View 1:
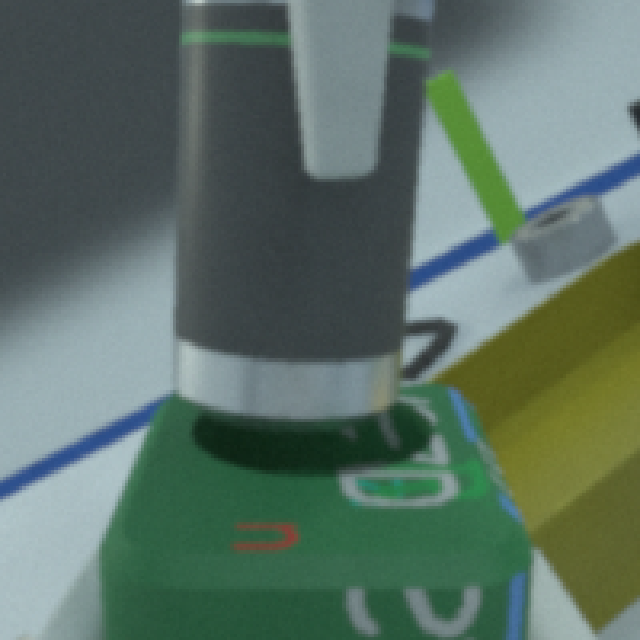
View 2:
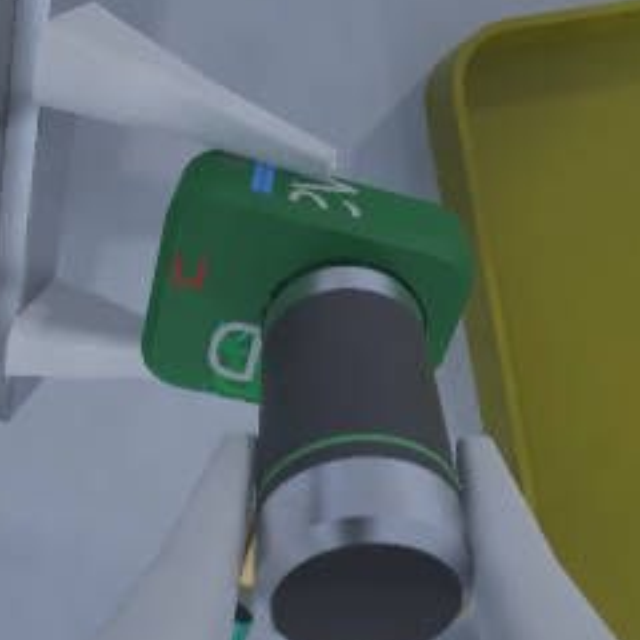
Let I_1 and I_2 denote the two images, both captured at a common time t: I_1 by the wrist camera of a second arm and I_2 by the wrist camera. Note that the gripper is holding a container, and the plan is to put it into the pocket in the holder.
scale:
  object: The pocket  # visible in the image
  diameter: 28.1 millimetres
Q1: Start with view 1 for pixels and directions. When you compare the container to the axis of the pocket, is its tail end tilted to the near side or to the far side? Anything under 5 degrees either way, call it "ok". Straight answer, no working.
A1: ok
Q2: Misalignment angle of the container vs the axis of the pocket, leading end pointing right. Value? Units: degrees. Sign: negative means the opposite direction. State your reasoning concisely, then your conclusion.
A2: Leading end at (285, 401)
30 mm back along its center line: (301, 132)
If it were straight, that would be at (283, 132)
The difference has a component of 17.9 px right
At about 9.45 px/mm, that's 17.9 / 9.45 = 1.9 mm
Its tail end leans asin(1.9 / 30) = 4° that way, so its leading end points left
Answer: -4
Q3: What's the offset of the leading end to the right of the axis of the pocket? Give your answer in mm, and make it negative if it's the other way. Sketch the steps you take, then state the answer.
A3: Leading end at (285, 401), pocket at (312, 426)
Gap along the axis ≈ 3.5 mm
Pushed straight in, it lands at (285, 429)
Its miss has a component of 27.3 px left
Scale that way ≈ 8.66 px/mm
Offset = 27.3 / 8.66 = 3.2 mm
Answer: -3.2
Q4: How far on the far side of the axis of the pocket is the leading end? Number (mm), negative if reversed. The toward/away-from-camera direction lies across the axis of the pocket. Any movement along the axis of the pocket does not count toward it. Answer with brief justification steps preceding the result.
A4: View 1: leading end at (285, 401), pocket at (312, 426)
View 2: leading end at (342, 326), pocket at (343, 331)
Let g be the gap along the axis, d the offset away from view 1's camera, and s the offset to the right in view 1
s ≈ -3.2 mm
In view 1 it looks 2.9 mm out along the axis: 0.93 g + 0.37 d + 0.01 s = 2.9
In view 2 it looks -0.1 mm across the axis (right is positive): 0.96 d - 0.27 s = -0.1
Solving: g = 3.6 mm, d = -1.0 mm
Answer: -1.0
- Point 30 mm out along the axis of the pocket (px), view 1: (312, 165)
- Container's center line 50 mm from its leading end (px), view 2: (365, 588)
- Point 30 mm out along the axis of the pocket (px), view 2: (344, 450)
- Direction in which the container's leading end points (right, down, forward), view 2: [-0.07, -0.58, 0.81]
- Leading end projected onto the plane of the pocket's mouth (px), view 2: (342, 315)
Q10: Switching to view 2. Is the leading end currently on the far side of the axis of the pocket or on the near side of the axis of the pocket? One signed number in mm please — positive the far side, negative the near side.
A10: -3.3
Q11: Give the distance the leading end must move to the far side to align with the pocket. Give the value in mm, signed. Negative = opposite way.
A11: +3.3
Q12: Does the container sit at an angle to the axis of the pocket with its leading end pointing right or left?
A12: Left
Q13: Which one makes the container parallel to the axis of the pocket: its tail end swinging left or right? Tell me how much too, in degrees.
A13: Left, 3 degrees
